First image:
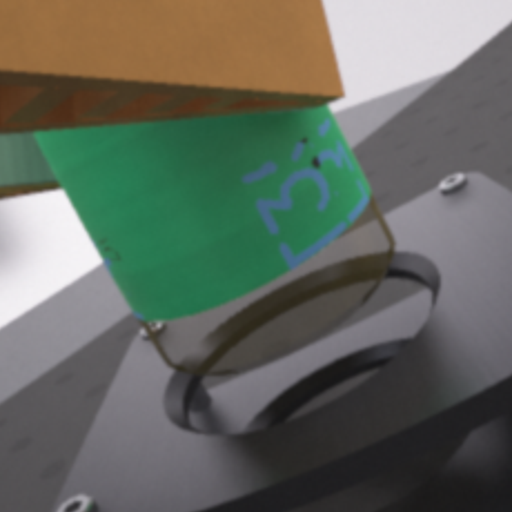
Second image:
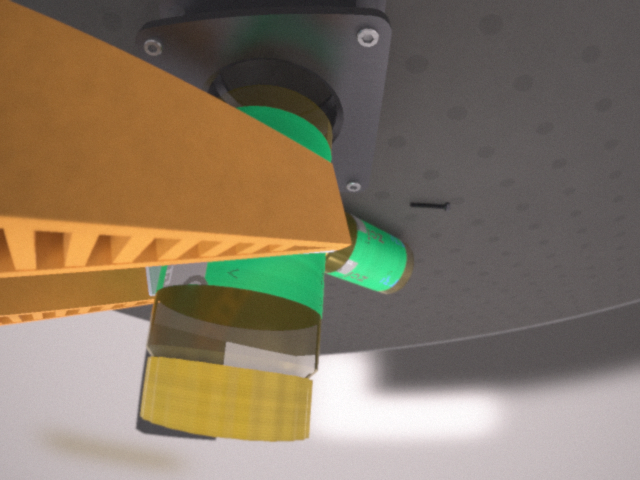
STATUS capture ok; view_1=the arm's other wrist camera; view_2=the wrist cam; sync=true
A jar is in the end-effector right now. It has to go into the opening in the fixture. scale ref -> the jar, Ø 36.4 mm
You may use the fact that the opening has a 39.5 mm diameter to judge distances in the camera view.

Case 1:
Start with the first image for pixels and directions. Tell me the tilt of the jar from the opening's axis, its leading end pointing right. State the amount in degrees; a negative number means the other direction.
+0.1
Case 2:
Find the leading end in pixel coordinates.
(282, 305)
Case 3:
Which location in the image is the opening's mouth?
(296, 333)
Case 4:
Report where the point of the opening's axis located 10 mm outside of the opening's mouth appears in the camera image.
(264, 275)
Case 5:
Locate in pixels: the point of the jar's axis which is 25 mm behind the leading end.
(196, 149)
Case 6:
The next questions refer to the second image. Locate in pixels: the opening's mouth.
(269, 117)
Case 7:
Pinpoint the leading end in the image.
(268, 128)
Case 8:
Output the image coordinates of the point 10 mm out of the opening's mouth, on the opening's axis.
(264, 142)
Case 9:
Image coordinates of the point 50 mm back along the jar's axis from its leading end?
(239, 300)
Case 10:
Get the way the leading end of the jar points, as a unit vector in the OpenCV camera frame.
[0.06, -0.90, 0.44]
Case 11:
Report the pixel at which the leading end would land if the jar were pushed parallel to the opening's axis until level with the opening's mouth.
(271, 117)
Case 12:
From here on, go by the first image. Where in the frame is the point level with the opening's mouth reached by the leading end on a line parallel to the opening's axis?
(297, 331)
